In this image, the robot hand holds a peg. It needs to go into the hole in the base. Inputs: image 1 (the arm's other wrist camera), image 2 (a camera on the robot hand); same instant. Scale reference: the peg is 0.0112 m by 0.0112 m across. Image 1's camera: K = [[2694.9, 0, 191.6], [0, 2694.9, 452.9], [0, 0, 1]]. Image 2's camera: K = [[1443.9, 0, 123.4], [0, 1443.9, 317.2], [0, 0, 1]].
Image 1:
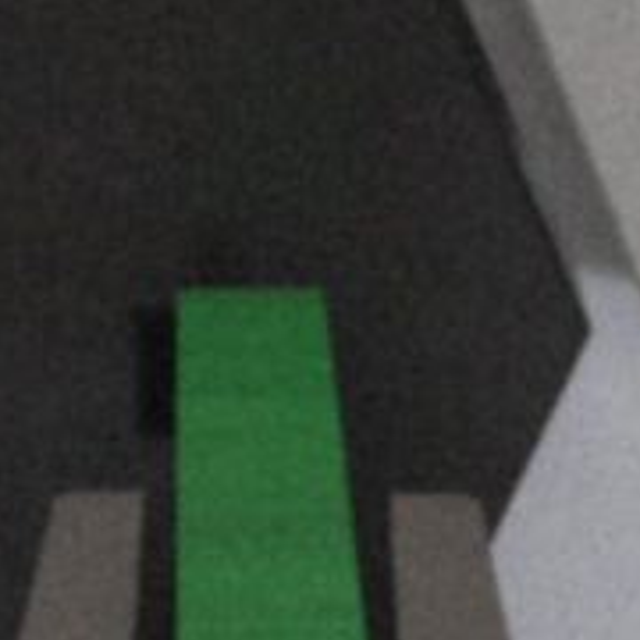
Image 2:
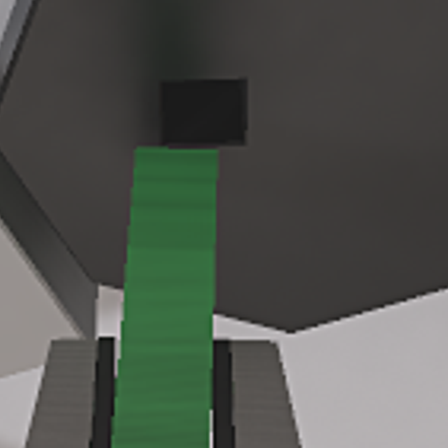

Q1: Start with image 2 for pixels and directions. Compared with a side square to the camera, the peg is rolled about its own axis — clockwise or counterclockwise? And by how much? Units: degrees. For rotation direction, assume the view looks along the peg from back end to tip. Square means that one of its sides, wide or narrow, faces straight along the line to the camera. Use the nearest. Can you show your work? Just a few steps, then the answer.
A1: Across its tip, its midline runs from [136, 178] to [216, 180]
Square to the camera, that would run from [136, 177] to [216, 181]
So it's rolled about 2° counterclockwise
=> Counterclockwise, 2 degrees
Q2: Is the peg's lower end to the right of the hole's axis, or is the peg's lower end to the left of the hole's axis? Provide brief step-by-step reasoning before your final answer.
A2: Tip at [176, 179], hole at [203, 114]
Gap along the axis ≈ 7.9 mm
Pushed straight in, it lands at [176, 141]
Its miss has a component of 27.8 px left
Scale that way ≈ 7.04 px/mm
Offset = 27.8 / 7.04 = 3.9 mm
=> Left
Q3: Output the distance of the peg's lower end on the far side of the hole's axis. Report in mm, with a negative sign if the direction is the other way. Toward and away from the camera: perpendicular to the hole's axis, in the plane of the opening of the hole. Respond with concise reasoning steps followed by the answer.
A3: Image 2: tip at [176, 179], hole at [203, 114]
Image 1: tip at [249, 356], hole at [205, 375]
Let g be the gap along the axis, d the offset away from image 2's camera, and s the offset to the right in image 2
s ≈ -4.0 mm
In image 2 it looks 8.9 mm out along the axis: 0.64 g + 0.76 d + 0.01 s = 8.9
In image 1 it looks -1.8 mm out along the axis: 0.41 g - 0.91 d + 0.1 s = -1.8
Solving: g = 7.9 mm, d = 5.1 mm
=> +5.1
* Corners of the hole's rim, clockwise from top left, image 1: [131, 312], [272, 308], [276, 436], [138, 439]
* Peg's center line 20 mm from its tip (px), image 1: [256, 470]
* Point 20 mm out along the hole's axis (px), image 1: [196, 482]
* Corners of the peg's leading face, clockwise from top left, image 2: [136, 147], [217, 149], [215, 209], [136, 207]
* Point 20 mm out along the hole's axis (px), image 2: [206, 212]
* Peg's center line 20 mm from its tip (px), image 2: [170, 281]
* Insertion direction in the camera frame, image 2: [0.02, -0.74, 0.67]
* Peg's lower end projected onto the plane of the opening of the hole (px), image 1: [251, 317]
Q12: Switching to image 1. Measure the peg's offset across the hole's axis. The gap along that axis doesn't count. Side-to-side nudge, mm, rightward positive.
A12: -3.5 mm
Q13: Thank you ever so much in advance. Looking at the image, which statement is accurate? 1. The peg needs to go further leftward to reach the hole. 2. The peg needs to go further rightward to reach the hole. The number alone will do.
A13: 1
